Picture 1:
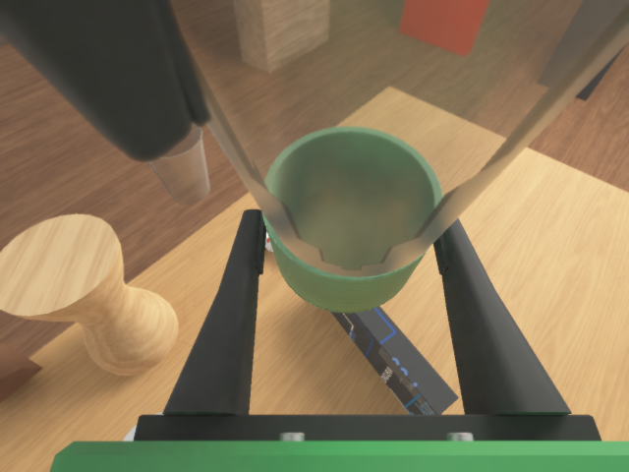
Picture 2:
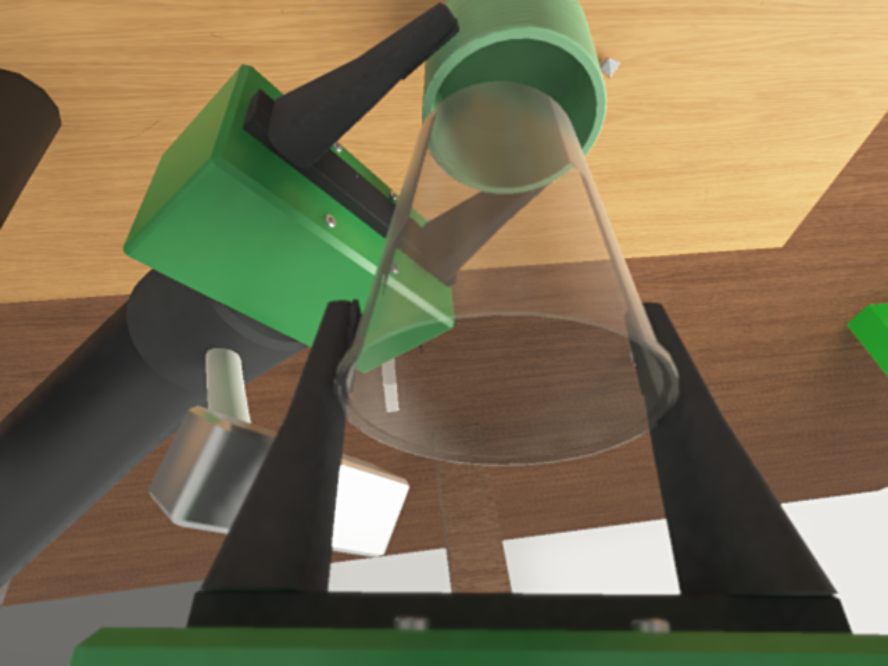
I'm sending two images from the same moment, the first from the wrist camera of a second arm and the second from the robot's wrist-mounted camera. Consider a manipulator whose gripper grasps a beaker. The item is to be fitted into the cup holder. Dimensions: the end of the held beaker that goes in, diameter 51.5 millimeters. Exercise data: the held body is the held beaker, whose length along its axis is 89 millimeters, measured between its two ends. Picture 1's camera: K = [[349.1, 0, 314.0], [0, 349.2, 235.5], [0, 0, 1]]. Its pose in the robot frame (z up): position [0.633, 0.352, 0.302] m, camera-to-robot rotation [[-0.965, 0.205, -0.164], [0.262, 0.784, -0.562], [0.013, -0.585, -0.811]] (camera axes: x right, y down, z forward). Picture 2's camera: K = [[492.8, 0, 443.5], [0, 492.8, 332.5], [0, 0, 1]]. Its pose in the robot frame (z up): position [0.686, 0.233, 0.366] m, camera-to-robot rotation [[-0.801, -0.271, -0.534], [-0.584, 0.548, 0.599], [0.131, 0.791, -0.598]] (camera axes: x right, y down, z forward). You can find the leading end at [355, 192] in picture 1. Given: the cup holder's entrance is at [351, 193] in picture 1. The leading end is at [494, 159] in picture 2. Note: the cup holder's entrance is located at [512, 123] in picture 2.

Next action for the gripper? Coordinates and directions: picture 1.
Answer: Shift the beaker 0.1 cm left and 0.7 cm farther from the camera. Then guide it straight in.
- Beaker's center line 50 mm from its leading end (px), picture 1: [371, 18]
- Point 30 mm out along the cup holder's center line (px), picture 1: [360, 127]
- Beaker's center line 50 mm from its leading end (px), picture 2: [497, 277]
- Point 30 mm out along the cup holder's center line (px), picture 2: [518, 185]
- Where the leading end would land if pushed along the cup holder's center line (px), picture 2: [492, 135]
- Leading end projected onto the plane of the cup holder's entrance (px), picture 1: [351, 213]
